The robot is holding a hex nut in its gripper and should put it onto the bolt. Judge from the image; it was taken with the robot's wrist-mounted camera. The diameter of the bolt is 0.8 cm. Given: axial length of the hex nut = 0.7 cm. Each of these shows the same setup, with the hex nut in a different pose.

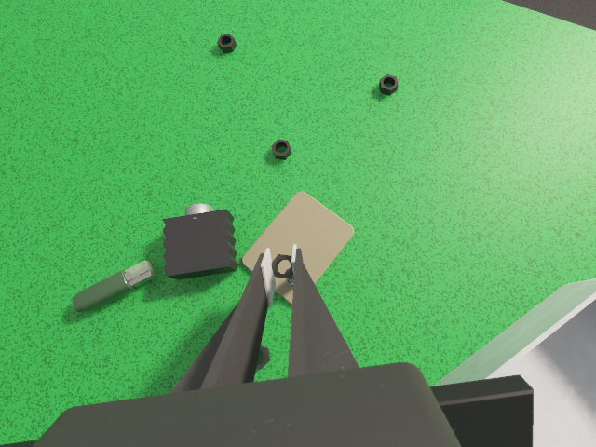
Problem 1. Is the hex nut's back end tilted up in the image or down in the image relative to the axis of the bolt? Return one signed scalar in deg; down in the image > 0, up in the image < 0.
3

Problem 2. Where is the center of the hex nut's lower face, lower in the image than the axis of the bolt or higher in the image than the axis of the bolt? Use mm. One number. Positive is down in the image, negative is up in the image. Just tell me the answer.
-4

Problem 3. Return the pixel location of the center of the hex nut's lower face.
[285, 267]

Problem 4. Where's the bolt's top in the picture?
[290, 274]

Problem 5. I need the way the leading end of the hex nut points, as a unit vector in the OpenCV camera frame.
[0.14, 0.22, 0.96]

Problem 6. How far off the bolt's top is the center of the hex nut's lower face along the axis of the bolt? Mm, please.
Hard to tell from nearly end-on: probably 0 to 11 mm. A look from the side would help.

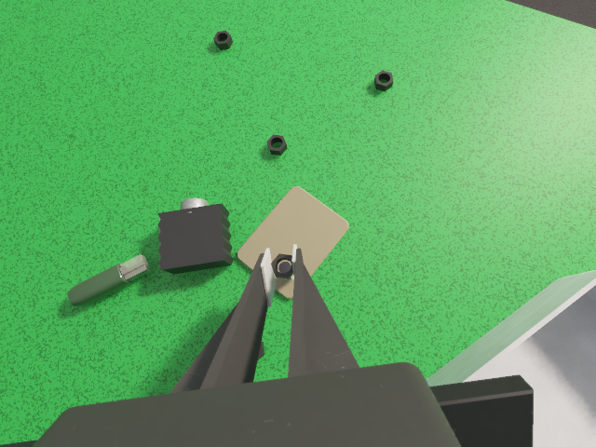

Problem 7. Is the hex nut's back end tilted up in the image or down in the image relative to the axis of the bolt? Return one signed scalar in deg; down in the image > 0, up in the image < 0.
0

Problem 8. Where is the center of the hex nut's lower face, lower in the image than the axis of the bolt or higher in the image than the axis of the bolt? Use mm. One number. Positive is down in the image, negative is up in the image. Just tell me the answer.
0

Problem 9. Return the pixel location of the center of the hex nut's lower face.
[284, 267]

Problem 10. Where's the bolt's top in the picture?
[285, 267]

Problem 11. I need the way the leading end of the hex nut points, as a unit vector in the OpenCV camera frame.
[0.05, 0.29, 0.96]

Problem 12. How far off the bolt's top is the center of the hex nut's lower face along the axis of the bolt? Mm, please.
Hard to tell from nearly end-on: probably 0 to 11 mm. A look from the side would help.

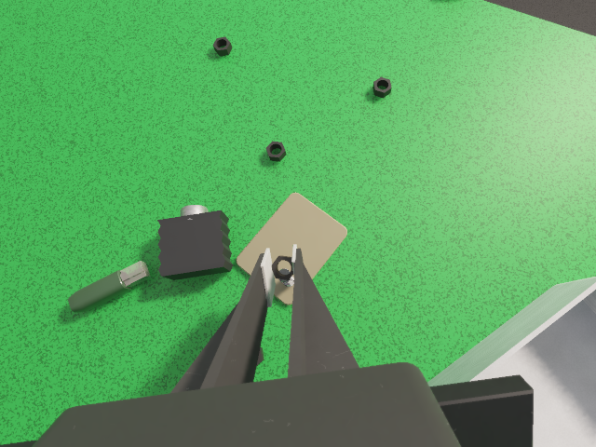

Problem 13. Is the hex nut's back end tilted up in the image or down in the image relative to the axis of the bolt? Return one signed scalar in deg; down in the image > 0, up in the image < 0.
15

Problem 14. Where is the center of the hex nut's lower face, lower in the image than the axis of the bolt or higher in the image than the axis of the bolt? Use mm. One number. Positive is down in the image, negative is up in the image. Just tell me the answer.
-4

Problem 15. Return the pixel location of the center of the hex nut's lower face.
[285, 267]

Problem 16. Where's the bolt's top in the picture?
[283, 274]

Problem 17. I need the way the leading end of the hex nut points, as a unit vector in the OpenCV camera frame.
[0.09, 0.03, 1.00]

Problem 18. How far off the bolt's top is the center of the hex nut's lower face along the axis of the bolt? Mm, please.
Hard to tell from nearly end-on: probably 0 to 13 mm. A look from the side would help.

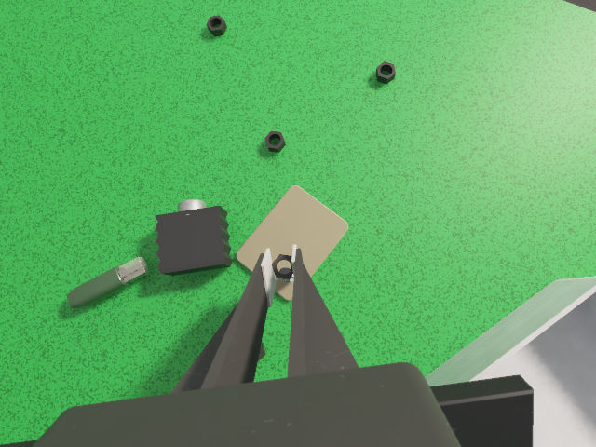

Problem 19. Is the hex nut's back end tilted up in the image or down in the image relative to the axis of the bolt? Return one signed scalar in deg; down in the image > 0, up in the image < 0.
-1

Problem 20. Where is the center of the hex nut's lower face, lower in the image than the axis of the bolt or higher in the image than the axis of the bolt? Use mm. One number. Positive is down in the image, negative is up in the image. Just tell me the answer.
-4

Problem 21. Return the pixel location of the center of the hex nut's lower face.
[284, 267]

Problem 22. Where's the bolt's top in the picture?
[285, 273]

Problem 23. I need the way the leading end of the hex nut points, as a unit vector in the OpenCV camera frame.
[-0.11, 0.23, 0.97]

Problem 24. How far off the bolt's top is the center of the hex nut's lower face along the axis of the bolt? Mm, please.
Hard to tell from nearly end-on: probably 0 to 11 mm. A look from the side would help.

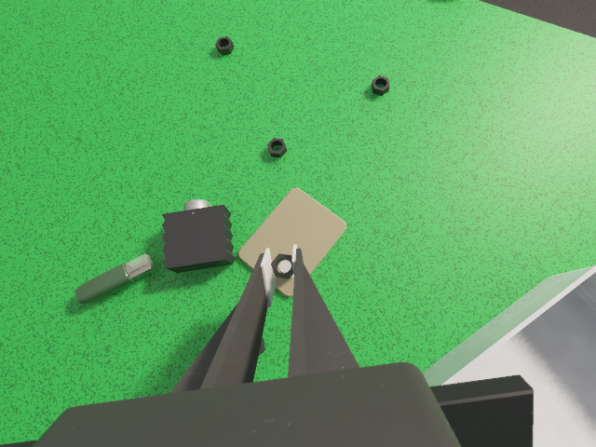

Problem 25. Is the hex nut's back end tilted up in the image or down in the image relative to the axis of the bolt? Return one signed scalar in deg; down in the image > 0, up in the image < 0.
0

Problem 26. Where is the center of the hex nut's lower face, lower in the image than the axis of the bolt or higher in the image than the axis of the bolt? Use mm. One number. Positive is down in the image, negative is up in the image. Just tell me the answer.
2

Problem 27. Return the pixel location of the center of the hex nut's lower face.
[284, 267]

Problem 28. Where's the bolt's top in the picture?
[284, 266]

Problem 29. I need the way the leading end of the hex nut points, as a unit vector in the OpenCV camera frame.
[0.07, 0.29, 0.96]

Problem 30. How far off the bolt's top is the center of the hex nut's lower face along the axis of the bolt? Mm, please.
Hard to tell from nearly end-on: probably 0 to 19 mm. A look from the side would help.

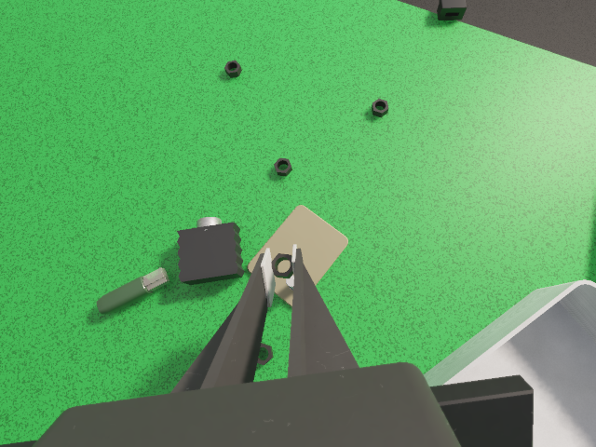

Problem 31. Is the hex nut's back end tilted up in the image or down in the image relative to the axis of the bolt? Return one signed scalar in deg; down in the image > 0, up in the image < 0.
-3

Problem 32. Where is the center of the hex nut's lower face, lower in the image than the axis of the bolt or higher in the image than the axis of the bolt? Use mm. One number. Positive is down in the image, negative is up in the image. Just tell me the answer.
-4

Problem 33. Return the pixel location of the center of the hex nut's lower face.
[285, 267]

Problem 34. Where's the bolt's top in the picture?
[291, 280]

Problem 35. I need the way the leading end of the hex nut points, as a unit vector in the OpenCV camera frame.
[0.15, 0.33, 0.93]

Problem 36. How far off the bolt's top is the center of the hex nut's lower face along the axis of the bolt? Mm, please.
Hard to tell from nearly end-on: probably 16 to 41 mm. A look from the side would help.

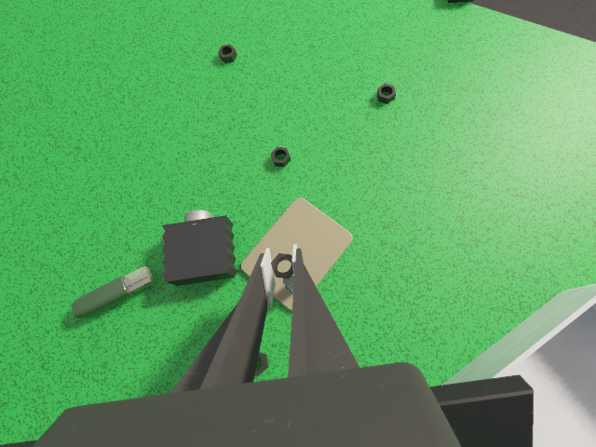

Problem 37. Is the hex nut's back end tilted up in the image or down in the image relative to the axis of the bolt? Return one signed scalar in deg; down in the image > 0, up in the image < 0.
-2

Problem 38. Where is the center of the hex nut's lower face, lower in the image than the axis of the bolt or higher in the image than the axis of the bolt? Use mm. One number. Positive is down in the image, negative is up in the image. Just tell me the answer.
-7

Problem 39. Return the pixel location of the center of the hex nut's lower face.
[284, 267]

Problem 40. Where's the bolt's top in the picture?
[289, 280]

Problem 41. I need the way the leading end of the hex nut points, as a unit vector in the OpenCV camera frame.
[0.08, 0.35, 0.93]

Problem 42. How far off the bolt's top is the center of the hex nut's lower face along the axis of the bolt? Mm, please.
Hard to tell from nearly end-on: probably 0 to 13 mm. A look from the side would help.

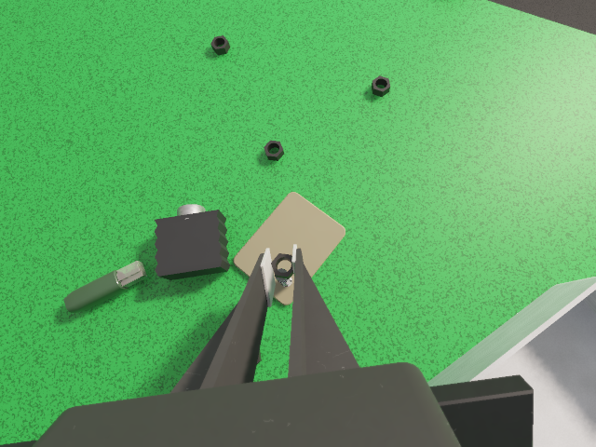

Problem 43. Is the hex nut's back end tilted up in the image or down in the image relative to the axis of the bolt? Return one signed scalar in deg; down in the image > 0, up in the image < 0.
-3

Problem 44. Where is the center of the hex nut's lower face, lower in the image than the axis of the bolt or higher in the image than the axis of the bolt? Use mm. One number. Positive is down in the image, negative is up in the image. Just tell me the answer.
-4

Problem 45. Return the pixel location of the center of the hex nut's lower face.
[284, 267]

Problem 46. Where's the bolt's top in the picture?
[281, 274]

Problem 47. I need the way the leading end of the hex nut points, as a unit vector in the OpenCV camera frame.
[0.05, 0.34, 0.94]

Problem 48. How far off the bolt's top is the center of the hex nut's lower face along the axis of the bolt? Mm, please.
Hard to tell from nearly end-on: probably 0 to 12 mm. A look from the side would help.
